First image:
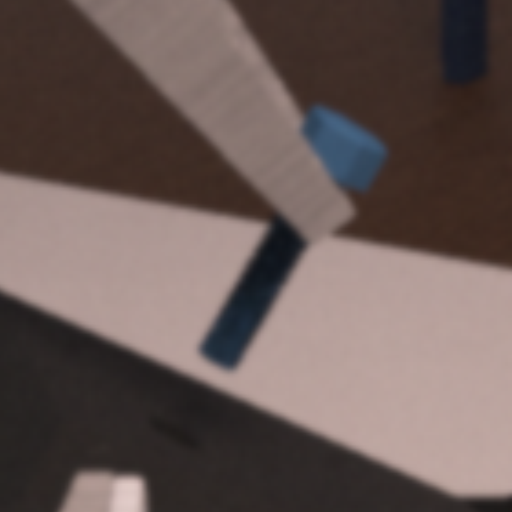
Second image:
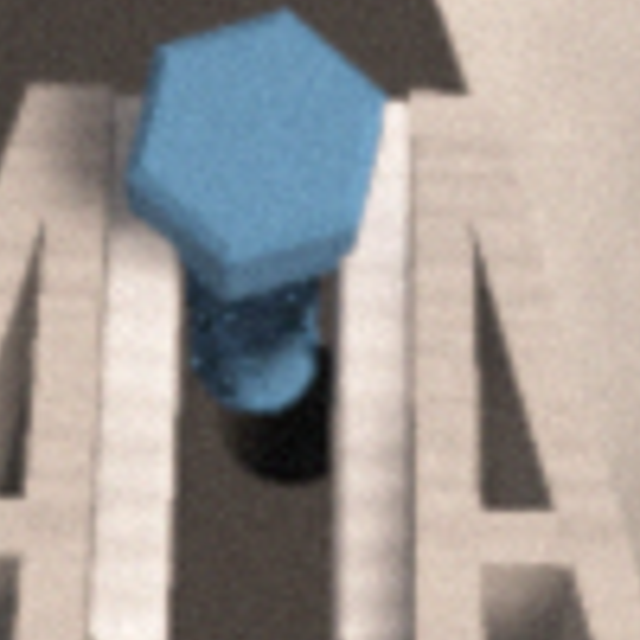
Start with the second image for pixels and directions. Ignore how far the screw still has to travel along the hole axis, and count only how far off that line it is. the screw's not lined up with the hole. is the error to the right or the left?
to the left

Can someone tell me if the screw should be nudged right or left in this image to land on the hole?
It should be nudged right.

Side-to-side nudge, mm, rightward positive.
1 mm

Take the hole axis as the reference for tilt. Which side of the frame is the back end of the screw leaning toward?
Right
